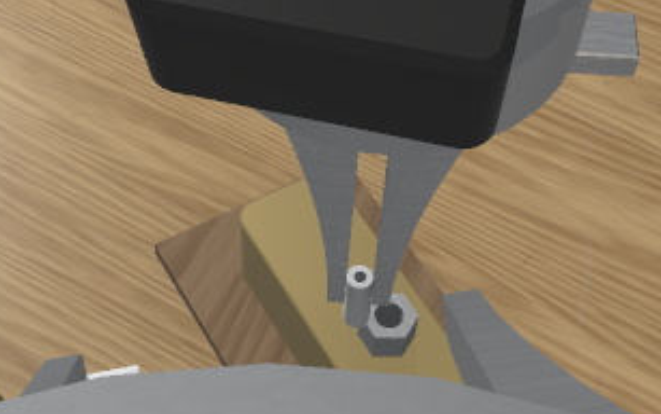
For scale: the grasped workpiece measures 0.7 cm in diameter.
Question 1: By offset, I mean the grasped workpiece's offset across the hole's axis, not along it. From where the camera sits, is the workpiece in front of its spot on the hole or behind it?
in front
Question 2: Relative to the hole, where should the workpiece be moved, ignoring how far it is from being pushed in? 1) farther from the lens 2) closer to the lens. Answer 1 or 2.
1
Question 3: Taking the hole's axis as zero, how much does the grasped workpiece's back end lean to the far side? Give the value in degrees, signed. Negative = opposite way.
0
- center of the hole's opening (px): [389, 315]
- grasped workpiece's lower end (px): [356, 316]
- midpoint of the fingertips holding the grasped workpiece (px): [358, 294]
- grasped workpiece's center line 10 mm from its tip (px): [358, 297]
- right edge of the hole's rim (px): [403, 317]
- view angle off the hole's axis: 30°
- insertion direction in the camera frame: [0.01, 0.55, 0.84]
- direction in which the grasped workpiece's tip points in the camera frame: [0.01, 0.55, 0.84]
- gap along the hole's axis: 0.4 cm
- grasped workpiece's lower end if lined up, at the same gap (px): [390, 307]
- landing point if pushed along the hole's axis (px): [355, 323]
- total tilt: 0°
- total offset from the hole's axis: 1.0 cm
